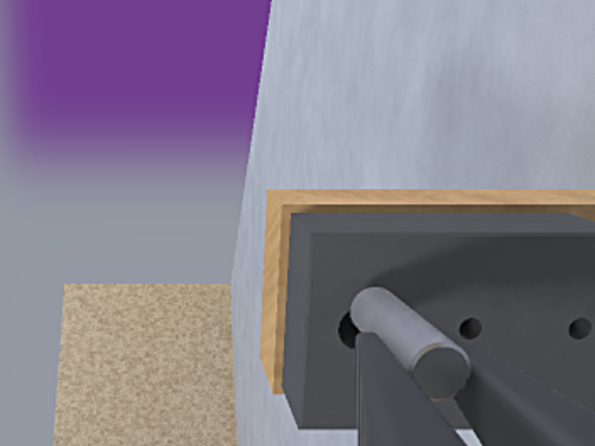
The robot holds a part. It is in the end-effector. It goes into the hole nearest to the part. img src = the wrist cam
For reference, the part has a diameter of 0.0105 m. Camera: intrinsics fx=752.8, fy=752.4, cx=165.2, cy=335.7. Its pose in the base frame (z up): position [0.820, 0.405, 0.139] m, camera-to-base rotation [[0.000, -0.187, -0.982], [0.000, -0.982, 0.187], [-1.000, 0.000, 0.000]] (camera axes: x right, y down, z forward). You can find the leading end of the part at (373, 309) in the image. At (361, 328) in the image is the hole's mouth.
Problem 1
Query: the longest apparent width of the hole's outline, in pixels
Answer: 47 px

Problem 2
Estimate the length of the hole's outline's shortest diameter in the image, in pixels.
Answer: 42 px

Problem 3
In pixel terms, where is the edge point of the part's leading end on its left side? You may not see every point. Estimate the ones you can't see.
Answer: (352, 309)

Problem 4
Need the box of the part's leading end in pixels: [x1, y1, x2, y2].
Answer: [352, 289, 393, 328]

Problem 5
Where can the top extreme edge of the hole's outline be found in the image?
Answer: (363, 306)

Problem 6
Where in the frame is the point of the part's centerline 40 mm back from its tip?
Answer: (431, 364)

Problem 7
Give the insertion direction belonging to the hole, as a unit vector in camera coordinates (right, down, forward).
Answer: [0.00, -0.31, 0.95]

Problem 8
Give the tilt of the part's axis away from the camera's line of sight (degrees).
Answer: 20.1°

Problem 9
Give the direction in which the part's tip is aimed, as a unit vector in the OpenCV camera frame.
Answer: [0.01, -0.27, 0.96]

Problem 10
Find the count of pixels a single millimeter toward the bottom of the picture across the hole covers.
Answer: 4.0

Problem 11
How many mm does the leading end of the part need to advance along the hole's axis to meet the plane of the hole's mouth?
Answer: 7 mm

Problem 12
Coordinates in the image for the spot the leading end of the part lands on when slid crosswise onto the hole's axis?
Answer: (368, 338)

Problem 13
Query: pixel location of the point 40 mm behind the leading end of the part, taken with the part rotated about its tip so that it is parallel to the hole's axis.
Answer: (433, 373)

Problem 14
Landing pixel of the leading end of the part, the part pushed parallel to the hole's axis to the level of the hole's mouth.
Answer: (365, 300)

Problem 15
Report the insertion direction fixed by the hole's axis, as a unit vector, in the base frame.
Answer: [-0.87, 0.48, 0.00]

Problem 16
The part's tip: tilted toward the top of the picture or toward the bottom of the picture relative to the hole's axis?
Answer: Down

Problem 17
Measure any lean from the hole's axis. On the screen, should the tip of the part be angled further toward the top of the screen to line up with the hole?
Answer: Yes

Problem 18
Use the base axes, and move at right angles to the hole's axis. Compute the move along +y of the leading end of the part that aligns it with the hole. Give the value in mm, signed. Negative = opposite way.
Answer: -6

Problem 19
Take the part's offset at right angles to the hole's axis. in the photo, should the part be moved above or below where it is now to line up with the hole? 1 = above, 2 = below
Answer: 2

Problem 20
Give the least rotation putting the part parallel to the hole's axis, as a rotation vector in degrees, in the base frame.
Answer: [0, 1, -2]

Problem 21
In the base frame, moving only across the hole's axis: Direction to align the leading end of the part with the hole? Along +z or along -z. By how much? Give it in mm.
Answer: 0 mm

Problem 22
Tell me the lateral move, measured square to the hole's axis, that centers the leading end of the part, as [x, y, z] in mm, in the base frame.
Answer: [-3.3, -6.0, 0.4]
